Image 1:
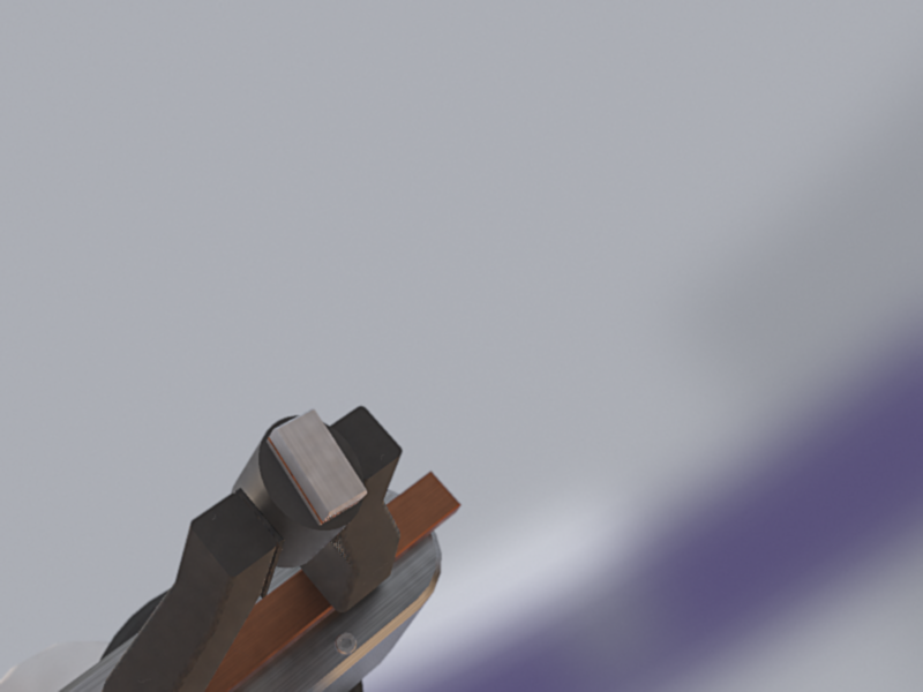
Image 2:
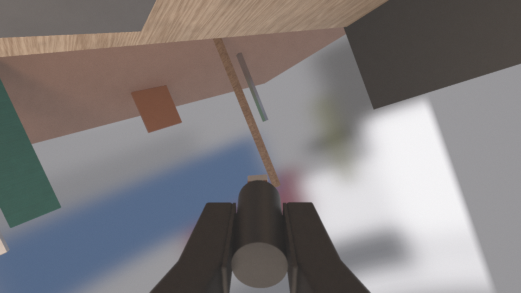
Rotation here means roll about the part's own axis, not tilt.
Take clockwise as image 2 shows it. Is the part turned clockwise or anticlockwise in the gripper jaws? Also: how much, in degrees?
anticlockwise, 5 degrees

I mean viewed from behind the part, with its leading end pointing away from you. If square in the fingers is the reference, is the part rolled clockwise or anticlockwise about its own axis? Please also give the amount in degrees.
anticlockwise, 5 degrees

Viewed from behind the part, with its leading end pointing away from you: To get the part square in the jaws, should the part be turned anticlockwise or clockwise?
clockwise
